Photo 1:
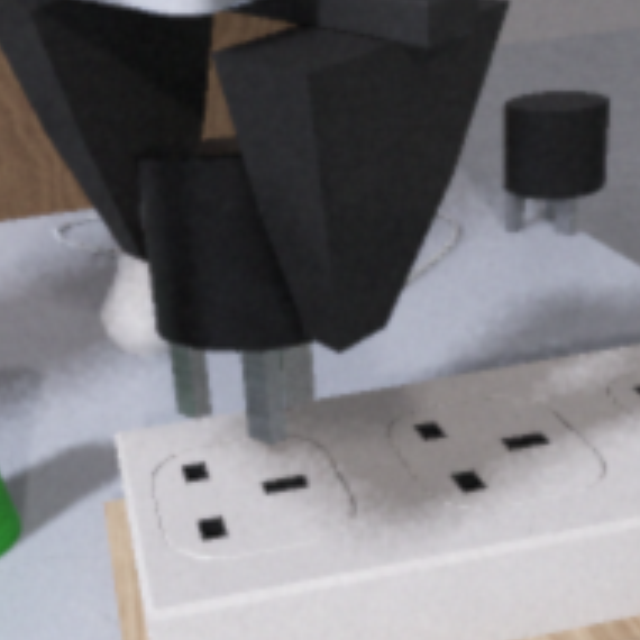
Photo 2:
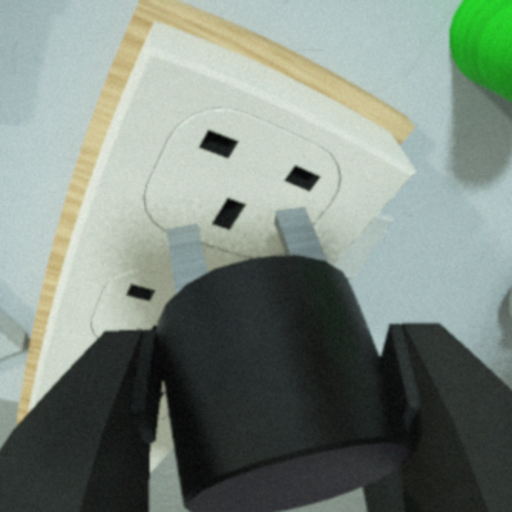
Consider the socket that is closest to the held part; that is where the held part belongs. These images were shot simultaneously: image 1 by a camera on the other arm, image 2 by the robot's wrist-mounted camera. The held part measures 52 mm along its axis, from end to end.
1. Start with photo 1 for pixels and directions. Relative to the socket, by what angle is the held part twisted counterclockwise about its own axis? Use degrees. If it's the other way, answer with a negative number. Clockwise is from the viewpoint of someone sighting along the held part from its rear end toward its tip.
+30
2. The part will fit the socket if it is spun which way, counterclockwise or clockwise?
clockwise
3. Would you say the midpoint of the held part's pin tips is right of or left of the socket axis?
right
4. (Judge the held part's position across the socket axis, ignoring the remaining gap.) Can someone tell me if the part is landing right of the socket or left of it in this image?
It's landing right of it.
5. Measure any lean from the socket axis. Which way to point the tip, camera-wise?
Away from the camera.
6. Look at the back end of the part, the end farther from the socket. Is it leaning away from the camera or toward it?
Away
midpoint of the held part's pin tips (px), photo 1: (266, 413)
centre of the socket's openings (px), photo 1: (249, 490)
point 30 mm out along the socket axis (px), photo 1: (235, 357)
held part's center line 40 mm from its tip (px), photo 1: (249, 210)
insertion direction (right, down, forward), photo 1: [0.09, 0.90, 0.42]
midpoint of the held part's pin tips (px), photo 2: (238, 252)
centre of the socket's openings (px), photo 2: (242, 191)
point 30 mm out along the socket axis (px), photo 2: (256, 280)
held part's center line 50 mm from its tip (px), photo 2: (296, 474)
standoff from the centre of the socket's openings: 17 mm
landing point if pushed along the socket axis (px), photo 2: (232, 206)
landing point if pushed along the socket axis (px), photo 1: (273, 487)
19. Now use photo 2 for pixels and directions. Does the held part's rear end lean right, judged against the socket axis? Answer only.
yes
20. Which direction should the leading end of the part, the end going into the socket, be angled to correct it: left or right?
right
